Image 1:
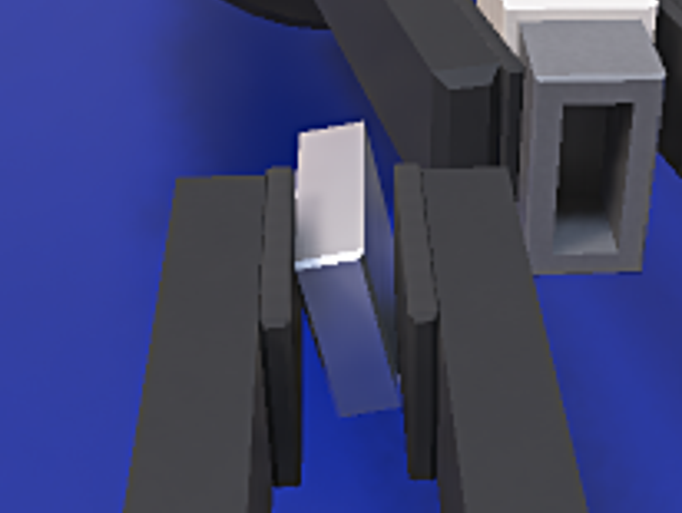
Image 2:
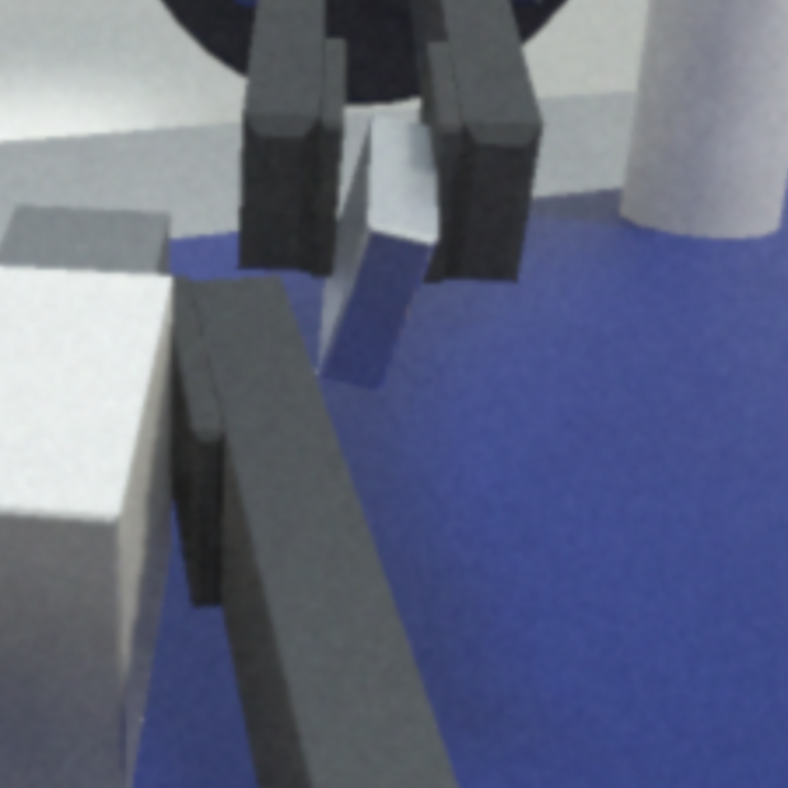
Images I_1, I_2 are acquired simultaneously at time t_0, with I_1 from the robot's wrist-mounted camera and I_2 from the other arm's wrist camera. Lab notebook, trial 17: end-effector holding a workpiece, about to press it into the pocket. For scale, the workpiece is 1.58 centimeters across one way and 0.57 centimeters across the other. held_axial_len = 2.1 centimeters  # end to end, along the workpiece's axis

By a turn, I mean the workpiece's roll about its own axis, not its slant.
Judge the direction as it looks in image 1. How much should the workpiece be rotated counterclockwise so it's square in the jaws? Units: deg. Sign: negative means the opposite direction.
-11
